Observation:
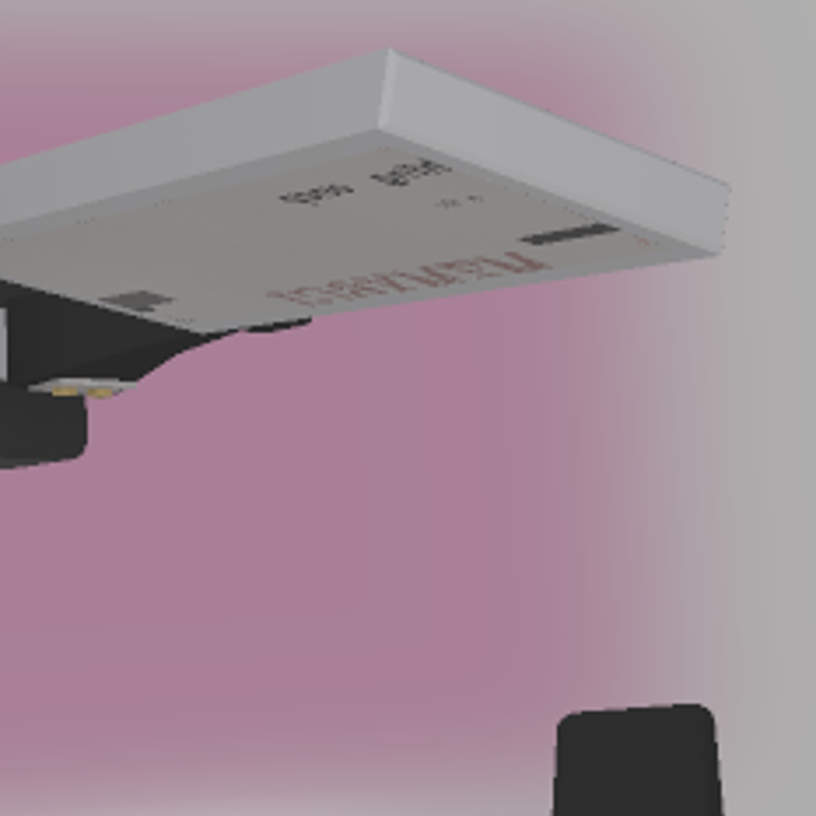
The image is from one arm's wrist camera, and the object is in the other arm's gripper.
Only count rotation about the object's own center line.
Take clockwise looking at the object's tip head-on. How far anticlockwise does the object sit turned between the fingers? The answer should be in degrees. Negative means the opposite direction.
-10
